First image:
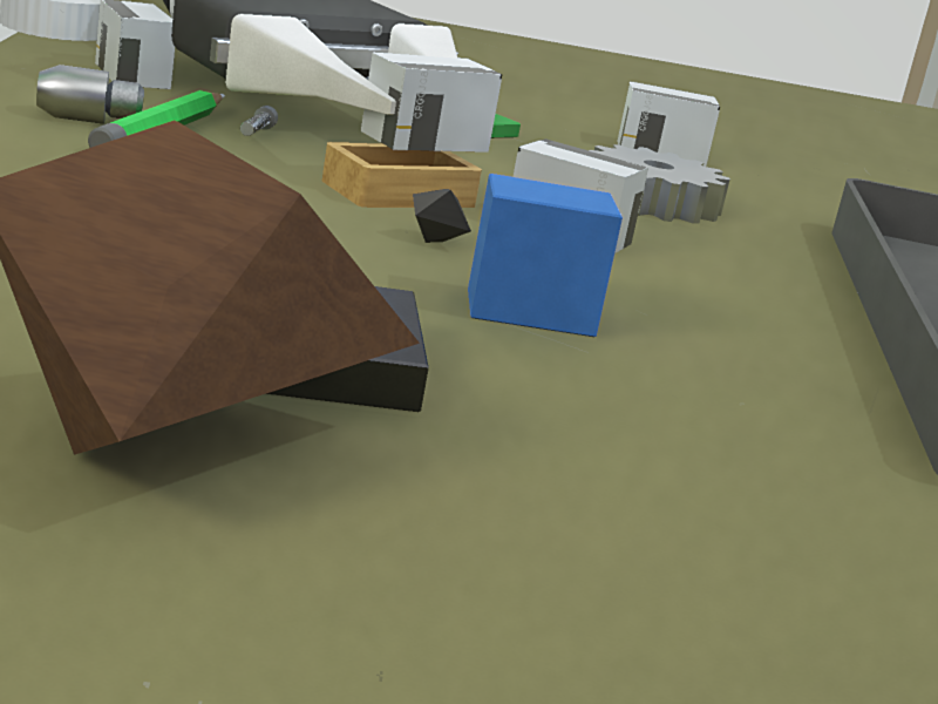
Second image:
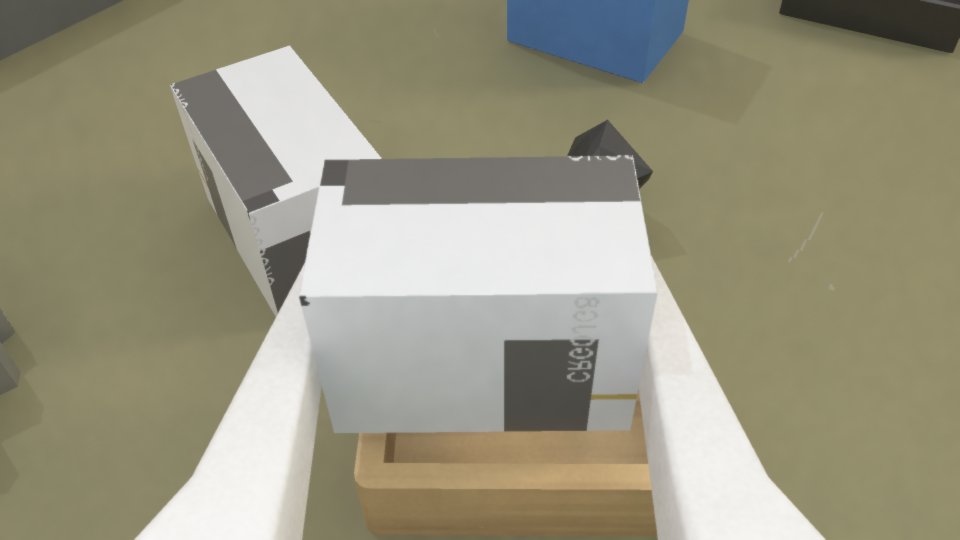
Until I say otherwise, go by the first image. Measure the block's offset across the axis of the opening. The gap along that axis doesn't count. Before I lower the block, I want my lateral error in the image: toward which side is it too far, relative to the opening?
The right.

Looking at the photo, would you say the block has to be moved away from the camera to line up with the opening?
No
